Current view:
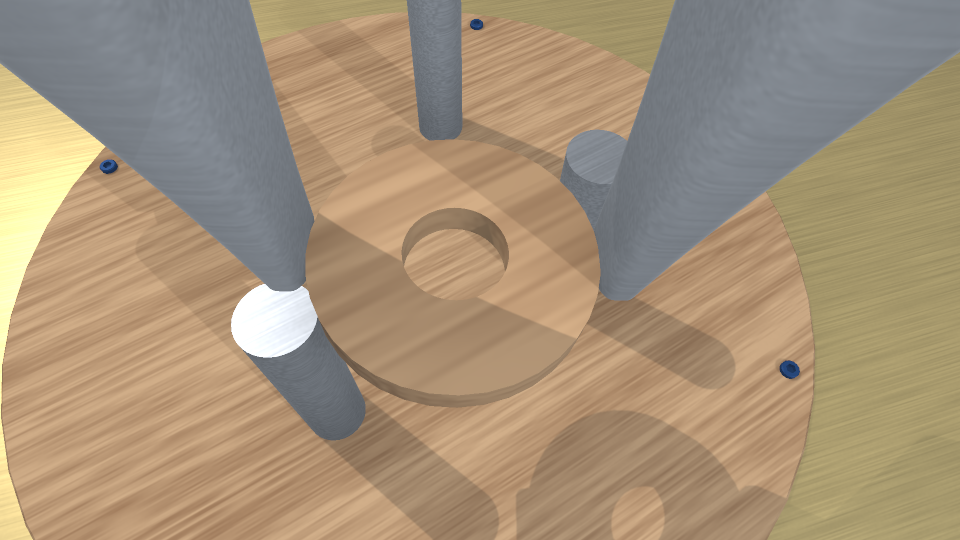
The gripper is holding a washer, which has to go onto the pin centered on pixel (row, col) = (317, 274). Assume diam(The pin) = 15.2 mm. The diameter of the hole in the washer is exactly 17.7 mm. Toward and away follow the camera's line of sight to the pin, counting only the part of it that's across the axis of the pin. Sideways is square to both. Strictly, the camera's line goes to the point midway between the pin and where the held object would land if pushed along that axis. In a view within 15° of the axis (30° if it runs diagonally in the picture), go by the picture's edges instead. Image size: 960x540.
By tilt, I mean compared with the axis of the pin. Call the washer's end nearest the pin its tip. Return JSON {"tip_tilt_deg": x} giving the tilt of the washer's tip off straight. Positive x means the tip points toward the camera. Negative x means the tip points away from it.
{"tip_tilt_deg": -2}
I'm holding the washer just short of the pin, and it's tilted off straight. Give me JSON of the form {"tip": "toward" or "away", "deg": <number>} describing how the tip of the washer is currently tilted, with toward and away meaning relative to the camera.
{"tip": "away", "deg": 2}
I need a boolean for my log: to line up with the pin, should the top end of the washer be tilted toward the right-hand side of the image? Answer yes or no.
no
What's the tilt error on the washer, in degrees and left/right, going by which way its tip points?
2° left
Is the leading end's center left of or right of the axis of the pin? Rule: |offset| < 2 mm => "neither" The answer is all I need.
right
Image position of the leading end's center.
(454, 271)
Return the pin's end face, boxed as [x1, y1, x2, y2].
[231, 280, 317, 357]
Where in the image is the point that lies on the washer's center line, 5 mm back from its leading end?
(455, 257)
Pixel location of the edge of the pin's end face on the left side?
(231, 331)
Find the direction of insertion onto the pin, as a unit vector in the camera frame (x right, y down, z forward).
[-0.03, 0.50, 0.87]
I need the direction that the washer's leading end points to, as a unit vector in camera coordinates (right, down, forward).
[-0.07, 0.49, 0.87]
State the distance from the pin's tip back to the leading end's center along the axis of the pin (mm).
8.0 mm
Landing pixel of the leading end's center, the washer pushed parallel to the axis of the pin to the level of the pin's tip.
(455, 292)
